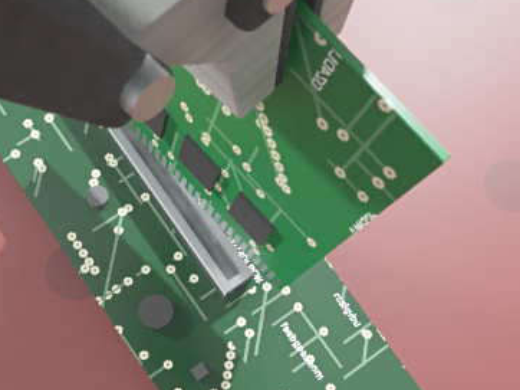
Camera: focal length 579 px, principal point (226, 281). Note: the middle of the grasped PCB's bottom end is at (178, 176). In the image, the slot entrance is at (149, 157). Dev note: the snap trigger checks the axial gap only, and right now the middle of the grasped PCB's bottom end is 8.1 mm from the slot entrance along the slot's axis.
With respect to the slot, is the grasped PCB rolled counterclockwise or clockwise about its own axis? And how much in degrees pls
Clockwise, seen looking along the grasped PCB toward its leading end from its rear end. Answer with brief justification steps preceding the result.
Across its leading end, its midline runs from (79, 70) to (278, 285)
Matched to the slot, that would run from (96, 61) to (263, 297)
So it's rolled about 8° counterclockwise
=> Counterclockwise, 8°

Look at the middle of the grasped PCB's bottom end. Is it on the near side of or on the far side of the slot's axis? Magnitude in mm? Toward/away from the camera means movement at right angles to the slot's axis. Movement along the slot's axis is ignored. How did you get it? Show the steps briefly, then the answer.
Leading end at (178, 176), slot at (149, 157)
Gap along the axis ≈ 8.1 mm
Pushed straight in, it lands at (178, 189)
Its miss has a component of 34.0 px to the near side
Scale that way ≈ 4.3 px/mm
Offset = 34.0 / 4.3 = 7.9 mm
=> Near side, 7.9 mm

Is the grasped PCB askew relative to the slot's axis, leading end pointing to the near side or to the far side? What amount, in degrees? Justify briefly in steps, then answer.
Leading end at (178, 176)
30 mm back along its center line: (204, 97)
If it were straight, that would be at (176, 112)
The difference has a component of 14.3 px to the far side
At about 5.92 px/mm, that's 14.3 / 5.92 = 2.4 mm
Its rear end leans asin(2.4 / 30) = 5° that way, so its leading end points to the near side
=> Near side, 5°

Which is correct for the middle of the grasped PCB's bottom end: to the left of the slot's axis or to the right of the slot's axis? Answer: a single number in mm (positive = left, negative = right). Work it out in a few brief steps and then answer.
Leading end at (178, 176), slot at (149, 157)
Gap along the axis ≈ 8.1 mm
Pushed straight in, it lands at (178, 189)
Its miss has a component of 25.5 px right
Scale that way ≈ 4.5 px/mm
Offset = 25.5 / 4.5 = 5.7 mm
=> -5.7

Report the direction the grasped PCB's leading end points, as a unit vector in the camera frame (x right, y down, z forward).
[-0.22, 0.26, 0.94]

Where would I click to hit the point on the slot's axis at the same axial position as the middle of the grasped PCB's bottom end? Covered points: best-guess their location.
(147, 143)
